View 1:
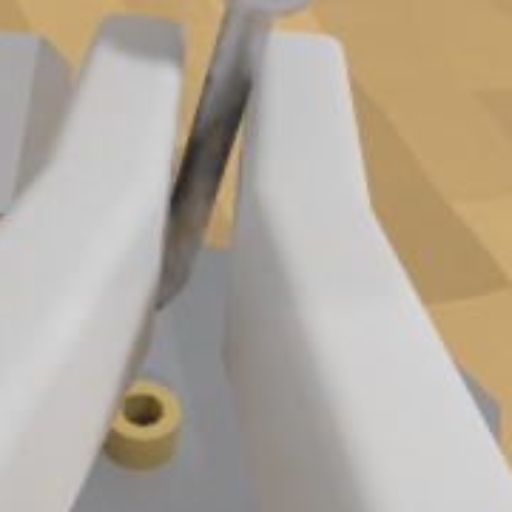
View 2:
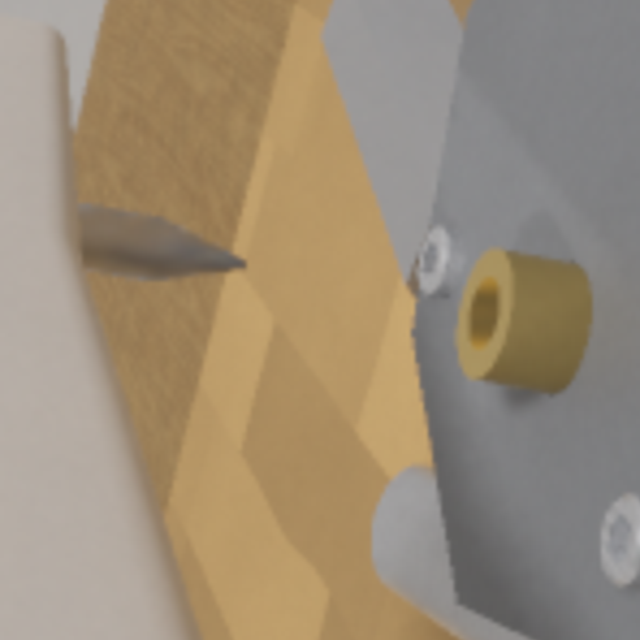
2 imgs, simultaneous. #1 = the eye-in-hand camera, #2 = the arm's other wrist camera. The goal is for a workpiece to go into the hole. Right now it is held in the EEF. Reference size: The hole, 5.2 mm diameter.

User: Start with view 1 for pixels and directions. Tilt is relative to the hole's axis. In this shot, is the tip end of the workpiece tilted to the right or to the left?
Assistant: It's tilted to the left.
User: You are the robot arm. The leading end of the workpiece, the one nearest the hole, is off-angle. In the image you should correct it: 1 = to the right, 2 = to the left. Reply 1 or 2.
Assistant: 1
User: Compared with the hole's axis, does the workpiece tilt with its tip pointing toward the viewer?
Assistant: no
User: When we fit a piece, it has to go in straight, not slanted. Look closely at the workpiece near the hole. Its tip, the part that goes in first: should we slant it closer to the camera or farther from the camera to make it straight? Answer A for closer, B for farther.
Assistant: A
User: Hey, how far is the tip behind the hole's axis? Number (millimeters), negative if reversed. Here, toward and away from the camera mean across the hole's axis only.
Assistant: -1
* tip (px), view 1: (159, 310)
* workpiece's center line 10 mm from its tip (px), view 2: (110, 241)
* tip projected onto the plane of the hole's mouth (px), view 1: (147, 414)
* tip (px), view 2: (244, 264)
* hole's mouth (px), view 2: (484, 313)
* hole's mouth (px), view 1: (142, 409)
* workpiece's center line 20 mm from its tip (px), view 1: (193, 198)
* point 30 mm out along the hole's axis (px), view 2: (58, 231)
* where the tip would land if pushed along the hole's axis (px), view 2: (489, 311)
